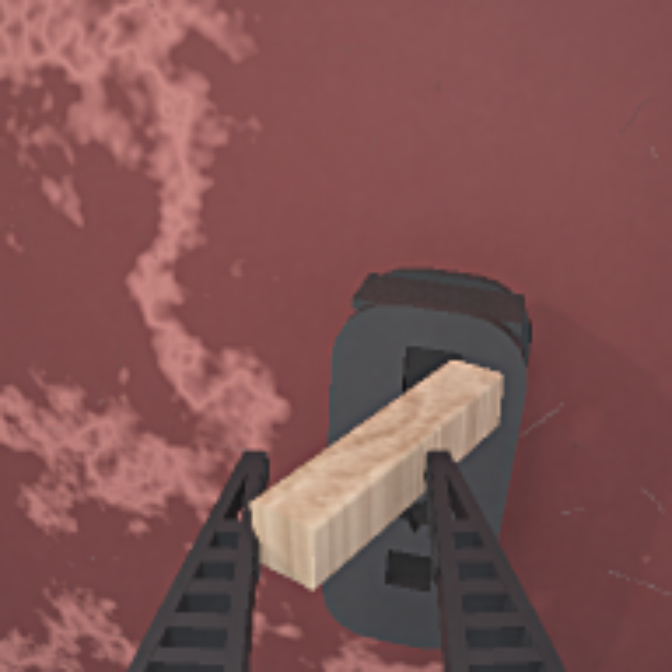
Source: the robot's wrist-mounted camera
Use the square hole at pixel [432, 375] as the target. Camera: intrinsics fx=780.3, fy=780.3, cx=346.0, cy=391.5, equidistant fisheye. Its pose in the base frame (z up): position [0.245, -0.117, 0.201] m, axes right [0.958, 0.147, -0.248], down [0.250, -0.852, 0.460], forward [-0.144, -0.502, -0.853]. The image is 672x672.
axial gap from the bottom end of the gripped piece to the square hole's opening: 19.1 mm
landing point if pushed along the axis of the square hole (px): (482, 356)
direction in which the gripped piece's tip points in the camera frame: [0.60, -0.39, 0.70]

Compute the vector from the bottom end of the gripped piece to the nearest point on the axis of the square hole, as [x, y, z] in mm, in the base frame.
[-10.9, -8.5, 0.0]
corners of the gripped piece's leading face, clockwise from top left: (450, 358), (503, 374), (498, 427), (447, 410)

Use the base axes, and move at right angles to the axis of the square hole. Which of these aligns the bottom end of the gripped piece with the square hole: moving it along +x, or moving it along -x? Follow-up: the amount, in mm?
10.9 mm -x
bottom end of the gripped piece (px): (474, 393)

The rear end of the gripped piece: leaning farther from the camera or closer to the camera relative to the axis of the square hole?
farther

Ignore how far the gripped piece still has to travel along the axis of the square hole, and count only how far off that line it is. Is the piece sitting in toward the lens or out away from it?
in

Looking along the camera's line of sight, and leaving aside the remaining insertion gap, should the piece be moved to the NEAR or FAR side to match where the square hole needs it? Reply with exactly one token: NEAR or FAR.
FAR

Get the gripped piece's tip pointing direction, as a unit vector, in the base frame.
[0.38, 0.07, -0.92]

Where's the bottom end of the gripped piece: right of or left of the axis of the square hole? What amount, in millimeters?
10.6 mm right

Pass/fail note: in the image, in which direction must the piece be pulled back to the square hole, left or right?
Left

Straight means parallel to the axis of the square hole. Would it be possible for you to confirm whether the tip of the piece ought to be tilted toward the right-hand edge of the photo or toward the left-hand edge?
It ought to be tilted toward the left-hand edge.

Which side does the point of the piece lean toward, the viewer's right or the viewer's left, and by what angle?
The viewer's right, 22°
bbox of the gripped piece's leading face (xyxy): [447, 358, 503, 427]

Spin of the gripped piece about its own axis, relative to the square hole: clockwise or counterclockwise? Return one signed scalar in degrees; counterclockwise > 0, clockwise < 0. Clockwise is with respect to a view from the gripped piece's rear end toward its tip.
3
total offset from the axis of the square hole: 13.8 mm
